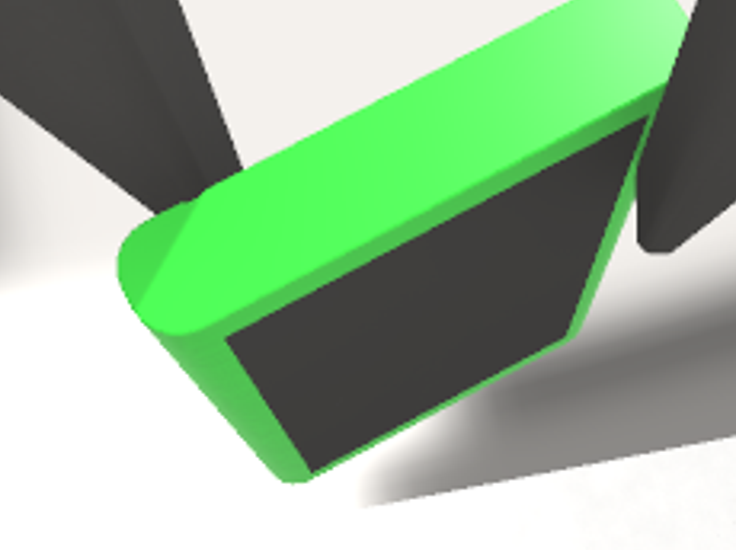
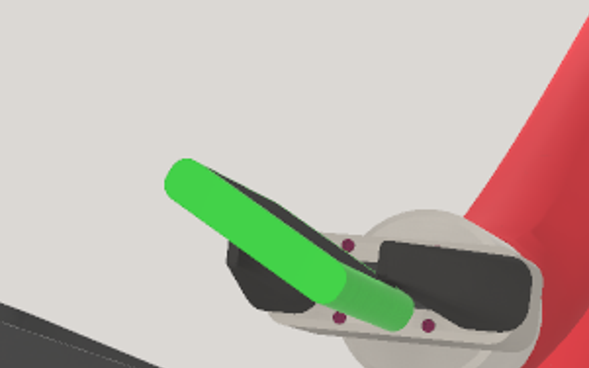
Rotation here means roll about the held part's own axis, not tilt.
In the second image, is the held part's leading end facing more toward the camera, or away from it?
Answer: toward

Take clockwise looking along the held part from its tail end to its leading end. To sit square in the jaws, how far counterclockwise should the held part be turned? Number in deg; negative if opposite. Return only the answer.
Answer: -29
